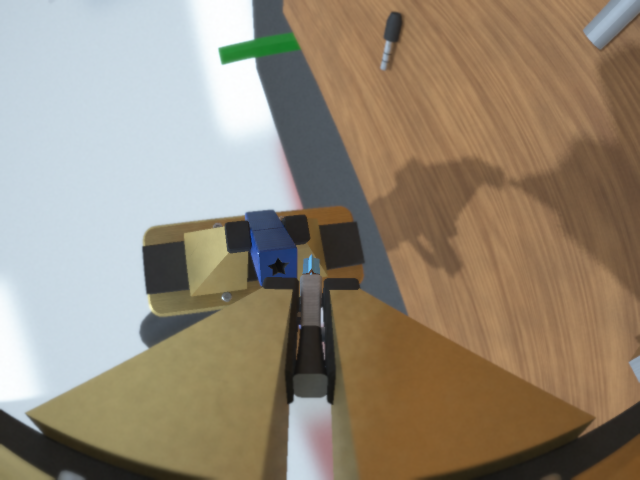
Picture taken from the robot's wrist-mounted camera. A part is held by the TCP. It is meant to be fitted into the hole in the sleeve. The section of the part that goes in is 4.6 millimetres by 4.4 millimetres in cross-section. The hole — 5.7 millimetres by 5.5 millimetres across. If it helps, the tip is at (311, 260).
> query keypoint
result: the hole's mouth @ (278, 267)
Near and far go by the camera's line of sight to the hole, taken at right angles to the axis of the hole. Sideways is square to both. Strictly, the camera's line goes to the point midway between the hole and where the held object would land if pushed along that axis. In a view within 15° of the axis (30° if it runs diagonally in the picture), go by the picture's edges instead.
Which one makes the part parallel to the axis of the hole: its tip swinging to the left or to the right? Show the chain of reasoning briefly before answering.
Tip at (311, 260)
30 mm back along its center line: (310, 329)
If it were straight, that would be at (355, 327)
The difference has a component of 40.0 px to the left
At about 4.81 px/mm, that's 40.0 / 4.81 = 8.3 mm
Its back end leans asin(8.3 / 30) = 16° that way, so its tip points to the right
So: Left

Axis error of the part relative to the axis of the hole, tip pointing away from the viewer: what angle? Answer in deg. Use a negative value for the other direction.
+9

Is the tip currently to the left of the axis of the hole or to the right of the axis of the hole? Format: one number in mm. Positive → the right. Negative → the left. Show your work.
Tip at (311, 260), hole at (278, 267)
Gap along the axis ≈ 1.1 mm
Pushed straight in, it lands at (310, 259)
Its miss has a component of 31.9 px to the right
Scale that way ≈ 3.44 px/mm
Offset = 31.9 / 3.44 = 9.3 mm
So: +9.3

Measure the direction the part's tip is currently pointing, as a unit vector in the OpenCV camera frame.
[-0.02, -0.41, 0.91]

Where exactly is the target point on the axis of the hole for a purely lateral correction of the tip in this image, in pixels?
(279, 269)
